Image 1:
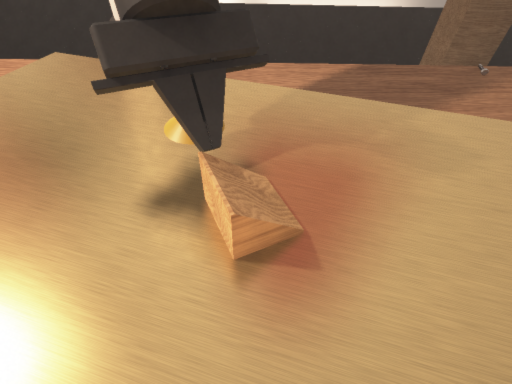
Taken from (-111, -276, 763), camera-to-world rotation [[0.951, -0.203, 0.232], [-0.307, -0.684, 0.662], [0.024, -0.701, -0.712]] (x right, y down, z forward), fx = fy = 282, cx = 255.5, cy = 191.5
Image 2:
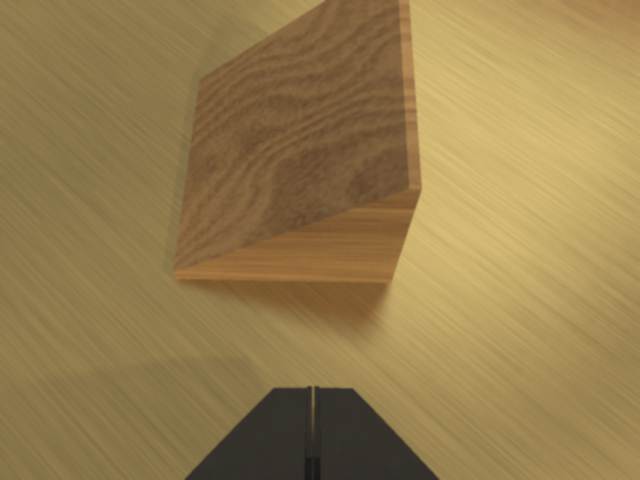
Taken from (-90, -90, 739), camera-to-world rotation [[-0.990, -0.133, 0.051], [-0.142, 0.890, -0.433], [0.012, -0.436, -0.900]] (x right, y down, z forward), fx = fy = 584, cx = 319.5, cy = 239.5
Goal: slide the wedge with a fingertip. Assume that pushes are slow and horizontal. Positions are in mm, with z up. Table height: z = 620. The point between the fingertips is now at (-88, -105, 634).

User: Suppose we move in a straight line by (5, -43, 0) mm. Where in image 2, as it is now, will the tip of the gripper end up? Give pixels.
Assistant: (317, 205)

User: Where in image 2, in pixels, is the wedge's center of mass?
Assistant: (317, 143)

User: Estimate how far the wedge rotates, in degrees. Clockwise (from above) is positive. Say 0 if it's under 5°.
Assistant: 0
